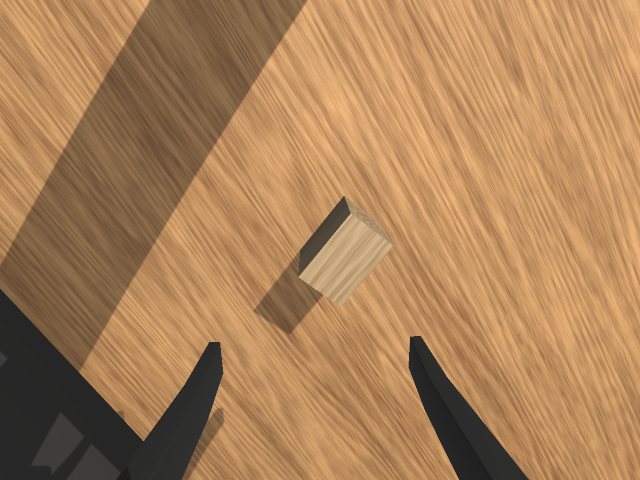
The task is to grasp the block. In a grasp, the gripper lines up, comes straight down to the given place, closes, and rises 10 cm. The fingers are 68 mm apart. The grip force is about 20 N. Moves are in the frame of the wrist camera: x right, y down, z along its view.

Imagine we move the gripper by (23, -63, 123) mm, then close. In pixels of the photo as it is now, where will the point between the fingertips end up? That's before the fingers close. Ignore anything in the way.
(352, 208)

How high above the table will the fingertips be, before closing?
15 mm

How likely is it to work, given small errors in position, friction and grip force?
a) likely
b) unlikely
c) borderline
b
